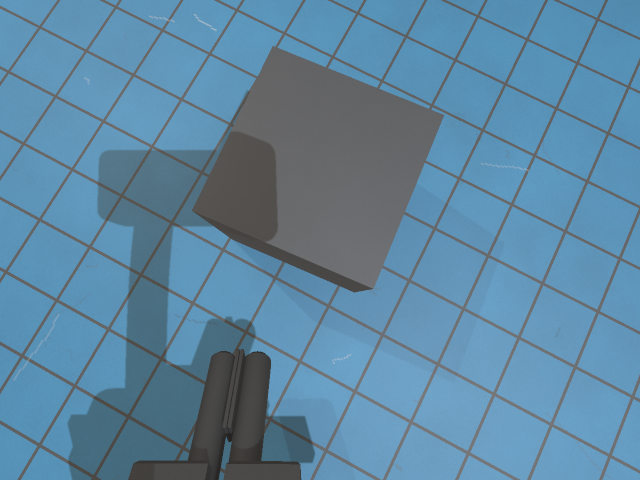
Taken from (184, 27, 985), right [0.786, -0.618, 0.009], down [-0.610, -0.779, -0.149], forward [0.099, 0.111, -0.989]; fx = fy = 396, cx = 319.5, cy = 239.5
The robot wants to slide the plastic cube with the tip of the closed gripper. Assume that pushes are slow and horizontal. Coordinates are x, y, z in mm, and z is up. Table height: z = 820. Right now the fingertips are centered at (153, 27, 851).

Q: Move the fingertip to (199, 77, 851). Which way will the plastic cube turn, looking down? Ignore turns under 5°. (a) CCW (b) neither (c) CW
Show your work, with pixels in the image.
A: The push goes from (242, 357) to (262, 158).
In the image, it goes mostly up.
The center of mass is at (319, 188).
The push's line passes left of the center of mass.
Pushing up, left of the center of mass, turns it clockwise.
Answer: c

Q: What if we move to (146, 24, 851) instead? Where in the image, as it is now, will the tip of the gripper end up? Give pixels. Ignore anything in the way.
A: (229, 380)

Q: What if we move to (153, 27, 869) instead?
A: (230, 366)

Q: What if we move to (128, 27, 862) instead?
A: (165, 418)
